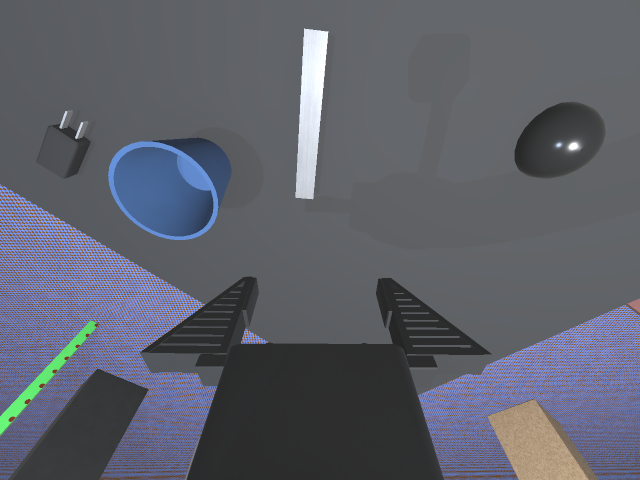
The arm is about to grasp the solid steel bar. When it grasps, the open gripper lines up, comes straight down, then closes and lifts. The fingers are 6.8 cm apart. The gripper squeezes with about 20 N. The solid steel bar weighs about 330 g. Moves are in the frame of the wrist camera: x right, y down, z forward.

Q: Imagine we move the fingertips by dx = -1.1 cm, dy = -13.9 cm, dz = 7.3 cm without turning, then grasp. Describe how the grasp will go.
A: It's held firmly, and lifts cleanly.
